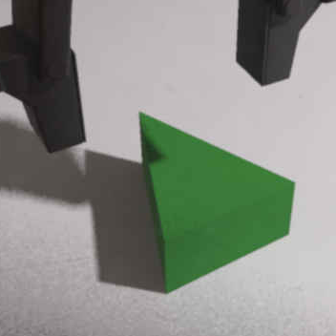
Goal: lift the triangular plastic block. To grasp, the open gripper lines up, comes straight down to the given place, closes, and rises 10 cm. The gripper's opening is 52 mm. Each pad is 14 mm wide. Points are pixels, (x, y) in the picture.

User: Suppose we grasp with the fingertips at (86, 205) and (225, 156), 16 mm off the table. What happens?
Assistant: It's held firmly, and lifts cleanly.
